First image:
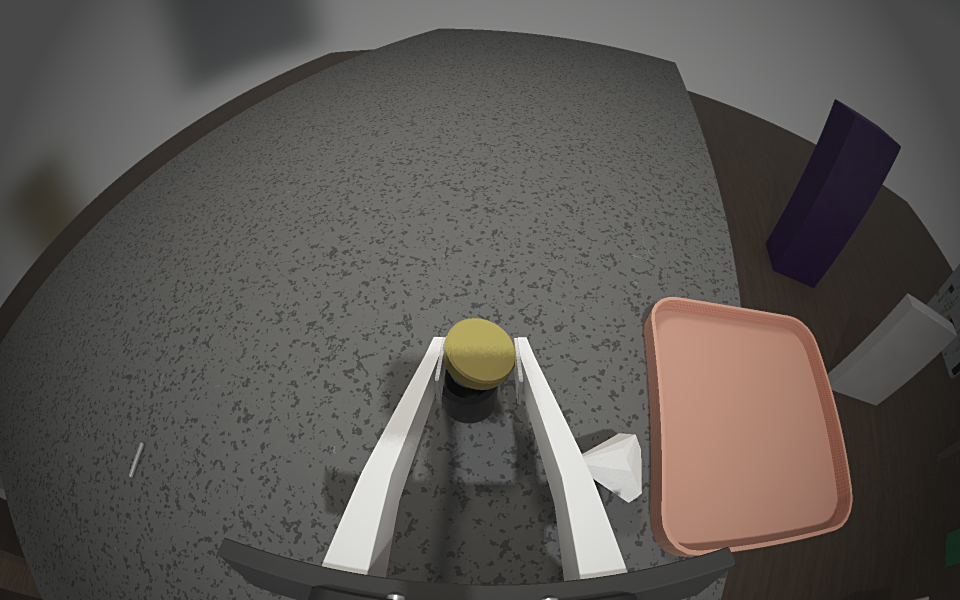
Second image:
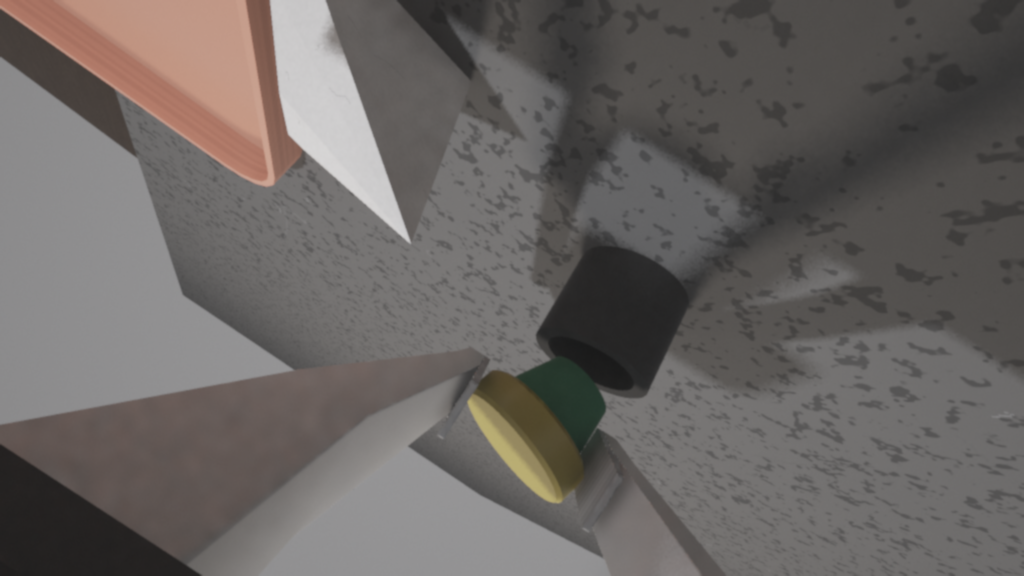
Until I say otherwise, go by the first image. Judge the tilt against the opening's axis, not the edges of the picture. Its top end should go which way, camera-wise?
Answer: Away from the camera.
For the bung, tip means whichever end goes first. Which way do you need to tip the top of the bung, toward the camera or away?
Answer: away
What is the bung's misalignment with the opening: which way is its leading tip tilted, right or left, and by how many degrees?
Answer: Left, 19 degrees
